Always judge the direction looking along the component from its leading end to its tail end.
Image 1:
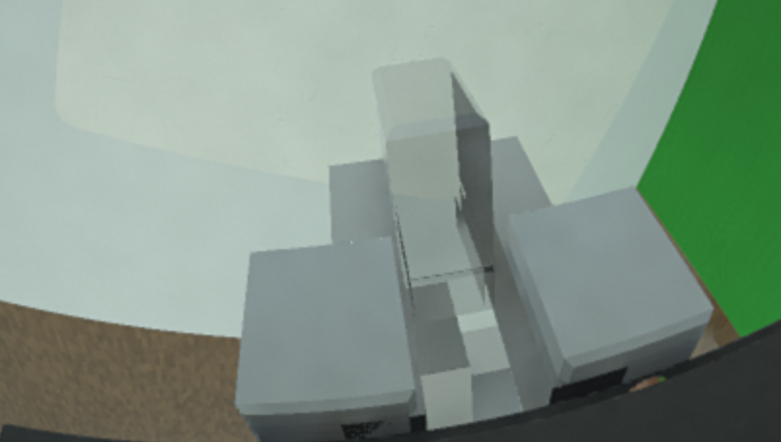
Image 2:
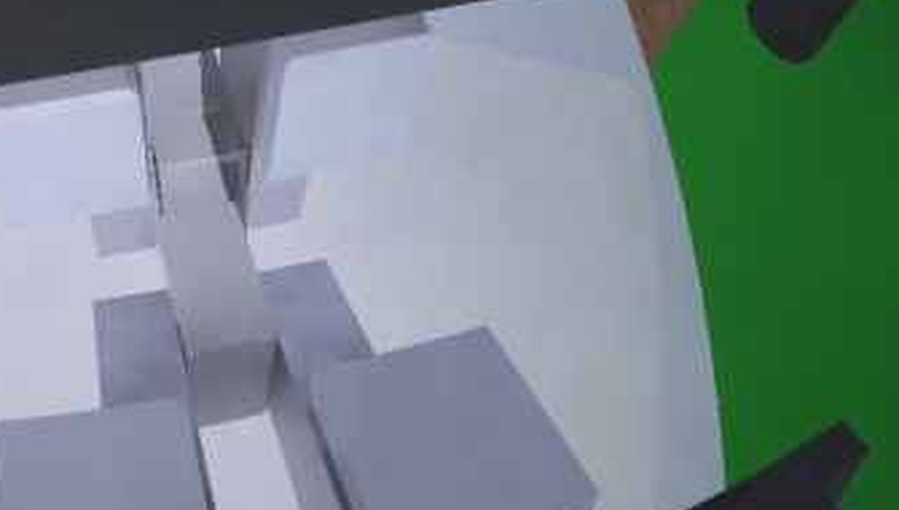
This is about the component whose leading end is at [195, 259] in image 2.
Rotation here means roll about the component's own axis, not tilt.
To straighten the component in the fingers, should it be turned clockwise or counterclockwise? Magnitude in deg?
0.0°
